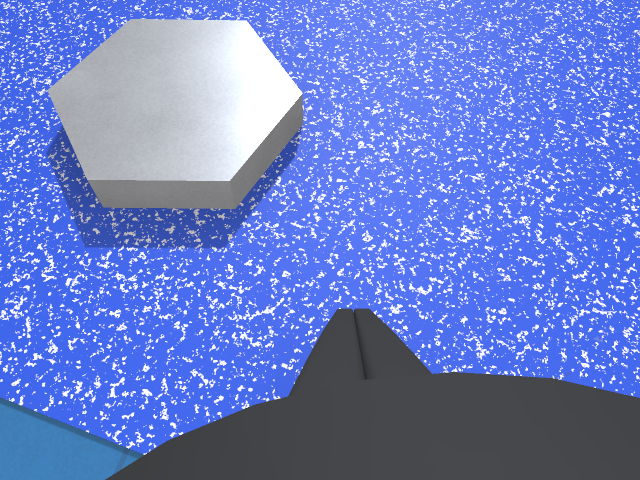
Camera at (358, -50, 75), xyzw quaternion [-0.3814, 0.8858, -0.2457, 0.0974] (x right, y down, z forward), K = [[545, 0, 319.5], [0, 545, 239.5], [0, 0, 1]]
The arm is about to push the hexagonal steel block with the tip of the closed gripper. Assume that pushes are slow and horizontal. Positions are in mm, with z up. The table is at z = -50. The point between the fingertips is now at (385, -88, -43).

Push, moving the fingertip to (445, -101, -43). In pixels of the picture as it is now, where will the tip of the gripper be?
(232, 150)

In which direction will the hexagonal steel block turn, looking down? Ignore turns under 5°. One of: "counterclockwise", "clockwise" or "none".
none
